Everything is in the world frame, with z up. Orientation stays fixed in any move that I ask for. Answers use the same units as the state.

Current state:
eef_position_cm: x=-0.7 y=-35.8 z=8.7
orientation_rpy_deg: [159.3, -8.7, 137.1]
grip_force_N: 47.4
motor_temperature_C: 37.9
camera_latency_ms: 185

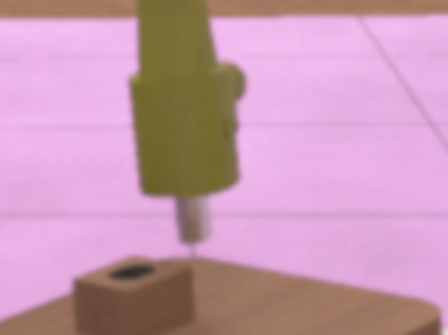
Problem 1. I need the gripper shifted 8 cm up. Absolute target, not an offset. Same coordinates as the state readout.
x=-0.7 y=-35.8 z=16.7
